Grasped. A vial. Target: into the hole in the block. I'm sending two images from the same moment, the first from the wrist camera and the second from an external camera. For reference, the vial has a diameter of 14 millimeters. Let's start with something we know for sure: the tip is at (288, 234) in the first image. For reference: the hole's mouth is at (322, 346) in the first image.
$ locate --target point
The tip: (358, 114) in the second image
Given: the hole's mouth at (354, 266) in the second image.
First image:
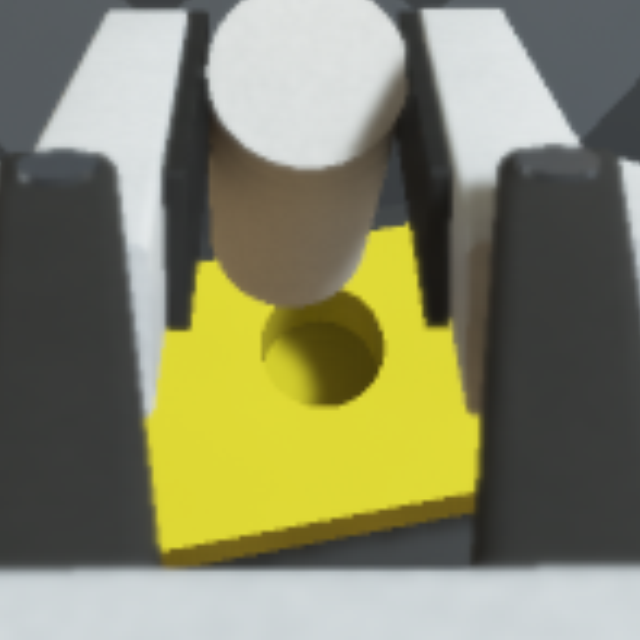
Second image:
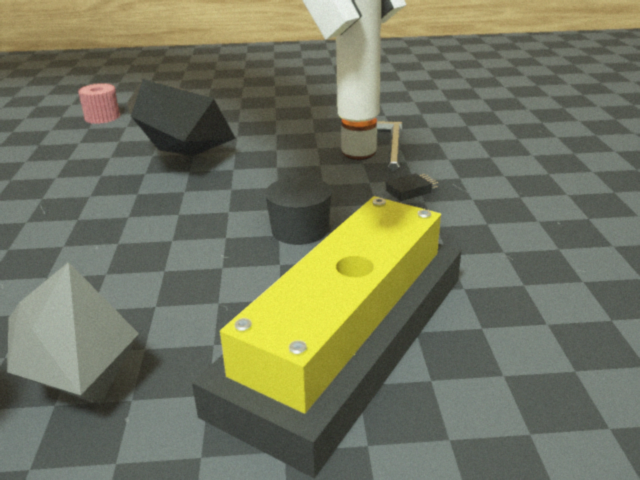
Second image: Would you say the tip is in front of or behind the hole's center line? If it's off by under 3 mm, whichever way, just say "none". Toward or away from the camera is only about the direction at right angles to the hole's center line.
behind

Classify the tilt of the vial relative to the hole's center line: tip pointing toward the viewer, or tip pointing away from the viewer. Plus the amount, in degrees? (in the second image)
away, 1°

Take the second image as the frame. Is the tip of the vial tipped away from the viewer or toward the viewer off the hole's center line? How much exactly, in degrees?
away, 1°
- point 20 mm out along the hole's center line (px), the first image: (326, 306)
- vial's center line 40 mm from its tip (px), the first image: (307, 79)
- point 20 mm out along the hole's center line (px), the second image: (355, 221)
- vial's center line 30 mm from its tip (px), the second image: (358, 23)
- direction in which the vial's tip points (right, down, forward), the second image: [0.04, 0.84, 0.55]
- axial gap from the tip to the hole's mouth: 59 mm
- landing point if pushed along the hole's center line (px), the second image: (356, 259)
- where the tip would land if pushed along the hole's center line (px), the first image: (287, 367)

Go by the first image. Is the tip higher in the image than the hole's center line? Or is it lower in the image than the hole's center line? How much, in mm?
lower, 3 mm

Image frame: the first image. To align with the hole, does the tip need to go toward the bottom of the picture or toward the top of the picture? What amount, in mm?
up, 3 mm
